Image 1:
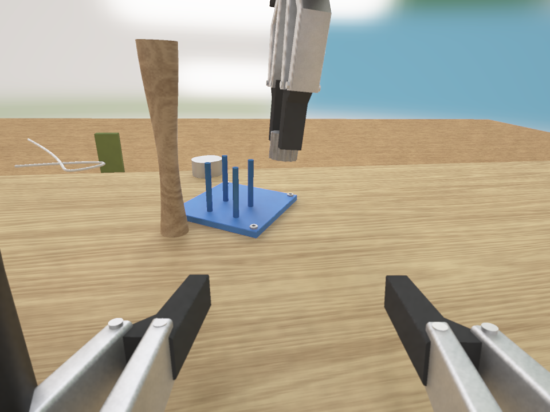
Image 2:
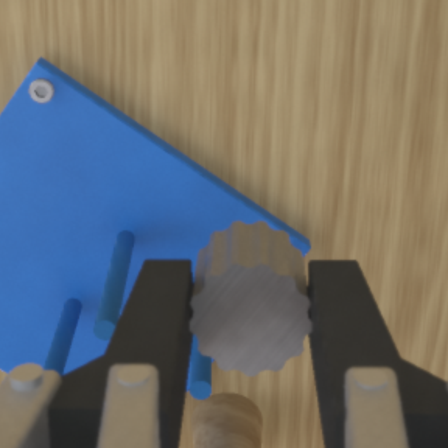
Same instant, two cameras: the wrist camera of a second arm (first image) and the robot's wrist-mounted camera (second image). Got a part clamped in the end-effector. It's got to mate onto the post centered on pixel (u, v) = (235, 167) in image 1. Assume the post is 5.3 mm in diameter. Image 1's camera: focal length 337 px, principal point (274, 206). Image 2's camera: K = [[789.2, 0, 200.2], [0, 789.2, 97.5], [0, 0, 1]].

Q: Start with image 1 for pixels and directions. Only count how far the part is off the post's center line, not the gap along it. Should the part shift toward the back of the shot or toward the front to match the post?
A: Toward the back
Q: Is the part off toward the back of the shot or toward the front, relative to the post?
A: Toward the front
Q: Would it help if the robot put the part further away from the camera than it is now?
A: Yes
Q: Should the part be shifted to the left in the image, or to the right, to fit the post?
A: It should be shifted to the left.
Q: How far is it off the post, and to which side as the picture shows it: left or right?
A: 38.2 mm to the right
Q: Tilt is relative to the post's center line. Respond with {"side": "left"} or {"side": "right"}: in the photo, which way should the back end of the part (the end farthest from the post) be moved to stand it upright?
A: {"side": "left"}
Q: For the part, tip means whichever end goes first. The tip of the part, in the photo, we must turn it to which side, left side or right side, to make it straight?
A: right
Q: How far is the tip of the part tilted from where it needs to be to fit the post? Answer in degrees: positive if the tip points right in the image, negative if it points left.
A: -3.6°
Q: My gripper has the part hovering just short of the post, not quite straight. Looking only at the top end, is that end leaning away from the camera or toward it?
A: Away from the camera.
